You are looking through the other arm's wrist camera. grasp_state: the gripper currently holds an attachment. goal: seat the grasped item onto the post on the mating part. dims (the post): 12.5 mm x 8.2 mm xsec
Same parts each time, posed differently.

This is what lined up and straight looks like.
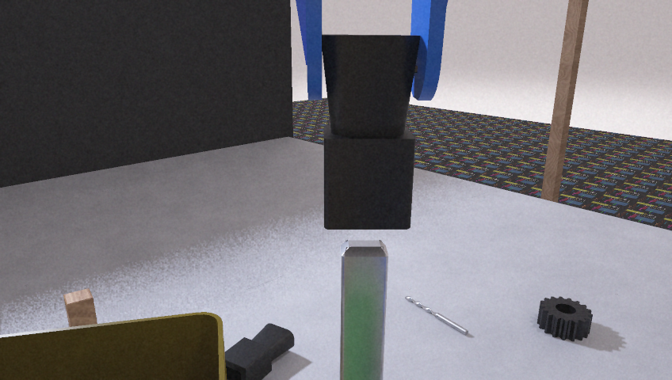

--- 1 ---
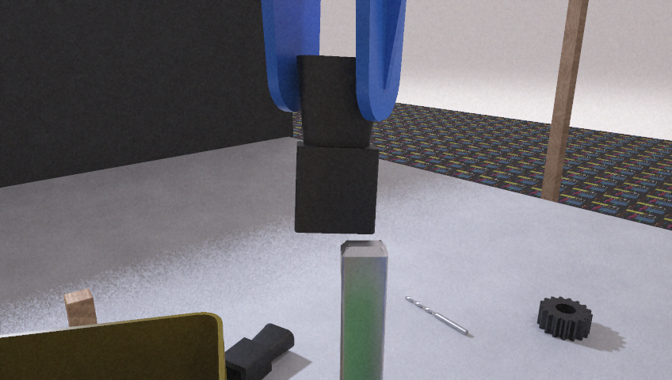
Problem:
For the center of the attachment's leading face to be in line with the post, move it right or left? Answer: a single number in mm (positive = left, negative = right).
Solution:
-8.7
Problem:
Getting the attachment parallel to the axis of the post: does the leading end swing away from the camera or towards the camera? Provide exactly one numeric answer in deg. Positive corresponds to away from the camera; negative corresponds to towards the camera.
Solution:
+8.1
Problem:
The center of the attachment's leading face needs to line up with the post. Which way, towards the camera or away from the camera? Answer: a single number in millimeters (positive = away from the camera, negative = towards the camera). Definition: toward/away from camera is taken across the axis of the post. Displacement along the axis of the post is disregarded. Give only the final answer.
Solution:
-7.9
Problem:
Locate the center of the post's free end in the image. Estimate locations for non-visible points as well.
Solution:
(364, 243)
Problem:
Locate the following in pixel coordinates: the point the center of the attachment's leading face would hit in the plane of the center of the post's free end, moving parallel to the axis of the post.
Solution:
(332, 231)

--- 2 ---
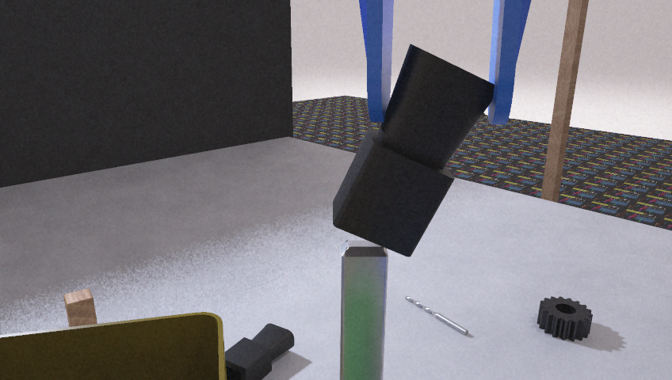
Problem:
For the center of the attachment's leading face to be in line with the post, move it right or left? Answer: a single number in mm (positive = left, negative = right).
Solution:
+1.4
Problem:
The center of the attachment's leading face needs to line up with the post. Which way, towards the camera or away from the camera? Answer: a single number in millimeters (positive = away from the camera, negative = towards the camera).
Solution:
+1.2
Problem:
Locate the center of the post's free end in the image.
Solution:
(364, 243)
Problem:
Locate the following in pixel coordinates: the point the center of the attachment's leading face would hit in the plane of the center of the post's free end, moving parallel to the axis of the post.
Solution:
(369, 245)

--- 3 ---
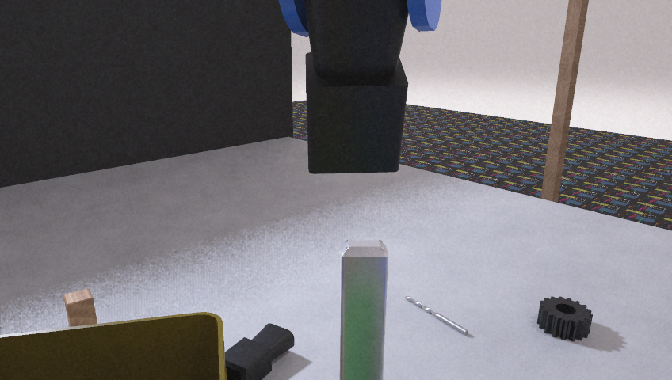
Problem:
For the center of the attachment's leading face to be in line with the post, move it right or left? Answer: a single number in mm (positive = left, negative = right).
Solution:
-3.8
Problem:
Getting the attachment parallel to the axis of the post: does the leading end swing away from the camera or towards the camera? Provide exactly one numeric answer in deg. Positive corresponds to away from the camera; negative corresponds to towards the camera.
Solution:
-21.1
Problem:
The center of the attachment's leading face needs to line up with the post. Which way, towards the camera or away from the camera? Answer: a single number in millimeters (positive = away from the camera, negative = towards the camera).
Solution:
+1.2
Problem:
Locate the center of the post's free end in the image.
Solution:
(364, 243)
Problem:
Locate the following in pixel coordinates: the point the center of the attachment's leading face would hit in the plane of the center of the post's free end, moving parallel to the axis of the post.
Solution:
(349, 245)

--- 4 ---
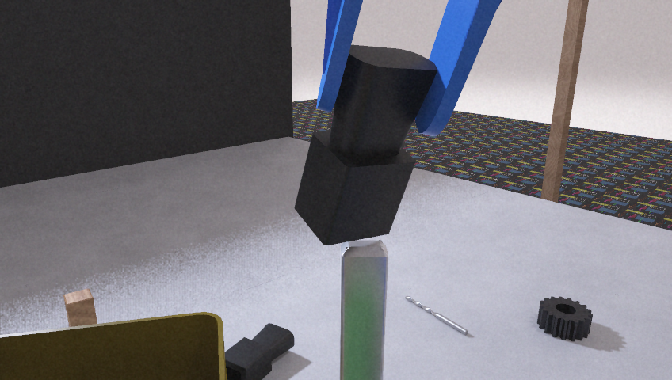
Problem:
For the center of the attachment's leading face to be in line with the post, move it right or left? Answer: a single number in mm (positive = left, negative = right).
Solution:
-6.2
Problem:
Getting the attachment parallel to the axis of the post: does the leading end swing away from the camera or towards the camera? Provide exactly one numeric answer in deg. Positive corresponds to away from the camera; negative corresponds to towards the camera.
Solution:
-12.2
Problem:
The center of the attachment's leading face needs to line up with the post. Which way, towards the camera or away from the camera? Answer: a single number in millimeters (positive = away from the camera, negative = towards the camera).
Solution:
-2.8
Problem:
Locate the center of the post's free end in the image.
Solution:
(364, 243)
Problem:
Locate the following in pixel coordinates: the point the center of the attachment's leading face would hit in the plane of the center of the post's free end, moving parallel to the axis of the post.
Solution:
(341, 238)

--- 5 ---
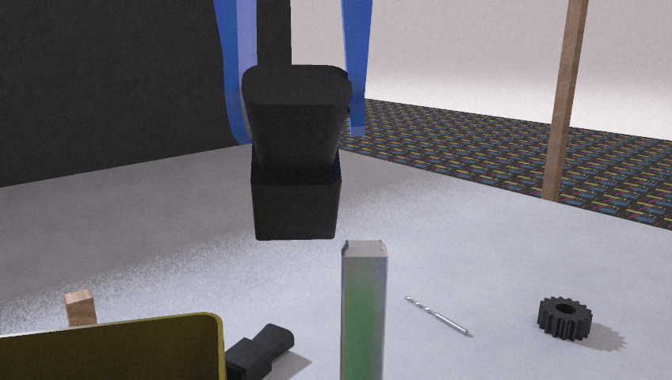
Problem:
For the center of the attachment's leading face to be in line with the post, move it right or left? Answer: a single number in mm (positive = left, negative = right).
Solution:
-19.1
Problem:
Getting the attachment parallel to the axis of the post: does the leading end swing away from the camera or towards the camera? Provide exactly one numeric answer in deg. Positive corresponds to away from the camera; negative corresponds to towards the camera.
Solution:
-31.8
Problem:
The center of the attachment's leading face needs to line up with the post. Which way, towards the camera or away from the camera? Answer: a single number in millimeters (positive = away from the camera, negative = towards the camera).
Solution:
-8.9
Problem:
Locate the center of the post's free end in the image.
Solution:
(364, 243)
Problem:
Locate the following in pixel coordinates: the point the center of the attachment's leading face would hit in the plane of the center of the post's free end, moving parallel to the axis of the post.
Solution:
(295, 230)

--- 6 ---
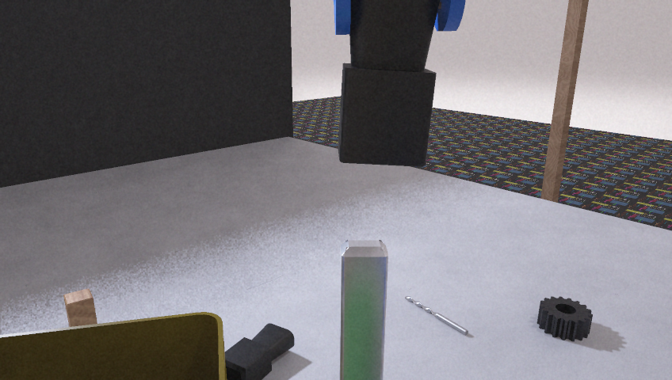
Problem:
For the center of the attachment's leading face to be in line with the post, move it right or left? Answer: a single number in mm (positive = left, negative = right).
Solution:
+3.3
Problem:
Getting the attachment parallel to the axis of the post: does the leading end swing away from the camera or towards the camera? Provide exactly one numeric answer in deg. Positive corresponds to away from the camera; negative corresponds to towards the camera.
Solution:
+0.3
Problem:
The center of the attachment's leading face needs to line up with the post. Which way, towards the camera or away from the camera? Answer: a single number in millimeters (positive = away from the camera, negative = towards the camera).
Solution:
-5.4
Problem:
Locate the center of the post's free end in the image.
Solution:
(364, 243)
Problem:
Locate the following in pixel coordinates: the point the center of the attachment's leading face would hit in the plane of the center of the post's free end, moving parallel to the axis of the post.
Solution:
(376, 235)

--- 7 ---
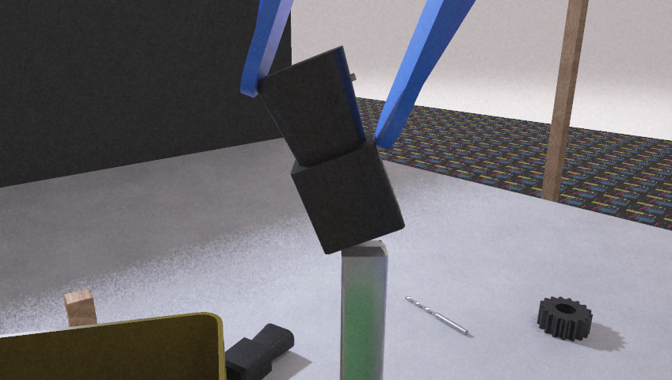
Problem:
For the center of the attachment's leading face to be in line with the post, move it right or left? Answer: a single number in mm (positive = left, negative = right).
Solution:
-0.2
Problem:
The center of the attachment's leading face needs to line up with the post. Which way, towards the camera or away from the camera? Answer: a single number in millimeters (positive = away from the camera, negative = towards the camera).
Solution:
-0.3
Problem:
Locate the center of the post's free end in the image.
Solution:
(364, 243)
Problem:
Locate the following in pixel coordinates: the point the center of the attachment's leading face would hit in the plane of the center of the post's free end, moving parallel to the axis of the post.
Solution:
(363, 243)
